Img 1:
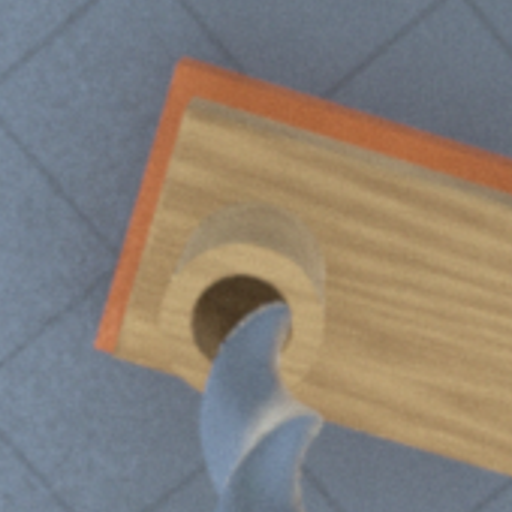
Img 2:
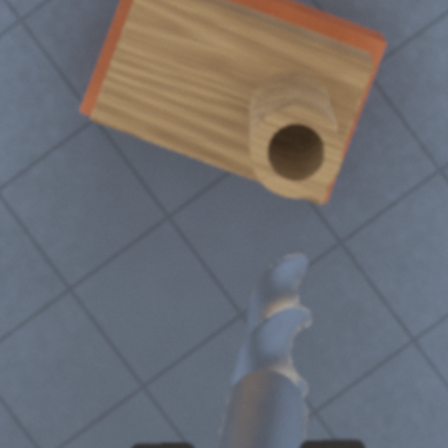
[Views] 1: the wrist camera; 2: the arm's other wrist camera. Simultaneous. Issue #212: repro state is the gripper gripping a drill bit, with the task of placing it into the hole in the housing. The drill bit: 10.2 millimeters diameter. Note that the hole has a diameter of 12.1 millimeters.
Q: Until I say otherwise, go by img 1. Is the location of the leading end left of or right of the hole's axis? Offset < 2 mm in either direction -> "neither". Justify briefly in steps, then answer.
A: Leading end at (252, 344), hole at (241, 324)
Gap along the axis ≈ 40.9 mm
Pushed straight in, it lands at (268, 254)
Its miss has a component of 27.9 px right
Scale that way ≈ 8.55 px/mm
Offset = 27.9 / 8.55 = 3.3 mm
Answer: right

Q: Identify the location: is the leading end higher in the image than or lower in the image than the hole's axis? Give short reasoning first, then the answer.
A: Leading end at (252, 344), hole at (241, 324)
Gap along the axis ≈ 40.9 mm
Pushed straight in, it lands at (268, 254)
Its miss has a component of 69.3 px up in the image
Scale that way ≈ 8.33 px/mm
Offset = 69.3 / 8.33 = 8.3 mm
Answer: higher

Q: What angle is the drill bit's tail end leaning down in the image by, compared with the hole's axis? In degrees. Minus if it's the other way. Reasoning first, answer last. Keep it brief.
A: Leading end at (252, 344)
30 mm back along its center line: (268, 485)
If it were straight, that would be at (234, 444)
The difference has a component of 41.5 px down in the image
At about 12.45 px/mm, that's 41.5 / 12.45 = 3.3 mm
Its tail end leans asin(3.3 / 30) = 6° that way, so its leading end points up in the image
Answer: +6

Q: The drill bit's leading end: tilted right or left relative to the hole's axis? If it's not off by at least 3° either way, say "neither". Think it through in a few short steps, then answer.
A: Leading end at (252, 344)
30 mm back along its center line: (268, 485)
If it were straight, that would be at (234, 444)
The difference has a component of 34.0 px right
At about 13.07 px/mm, that's 34.0 / 13.07 = 2.6 mm
Its tail end leans asin(2.6 / 30) = 5° that way, so its leading end points left
Answer: left

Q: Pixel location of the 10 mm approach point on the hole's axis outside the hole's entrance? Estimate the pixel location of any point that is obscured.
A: (236, 346)

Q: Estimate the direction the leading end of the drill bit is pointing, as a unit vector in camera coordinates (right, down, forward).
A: [-0.09, -0.32, 0.94]

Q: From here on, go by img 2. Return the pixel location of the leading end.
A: (285, 277)

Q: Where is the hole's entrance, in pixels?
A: (296, 152)

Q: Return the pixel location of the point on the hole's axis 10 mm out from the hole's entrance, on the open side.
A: (298, 168)

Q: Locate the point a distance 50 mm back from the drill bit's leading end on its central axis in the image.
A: (267, 405)

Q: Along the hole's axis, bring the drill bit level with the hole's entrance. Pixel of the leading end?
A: (278, 190)

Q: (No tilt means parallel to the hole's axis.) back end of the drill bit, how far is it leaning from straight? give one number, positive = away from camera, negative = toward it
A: -7°
